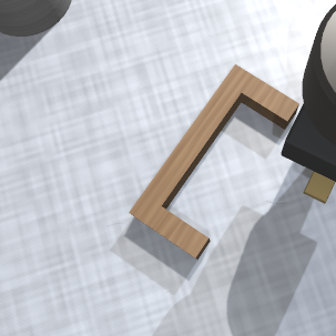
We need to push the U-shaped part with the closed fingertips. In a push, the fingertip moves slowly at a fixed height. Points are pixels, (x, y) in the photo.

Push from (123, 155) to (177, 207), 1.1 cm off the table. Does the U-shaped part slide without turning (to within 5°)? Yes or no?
No
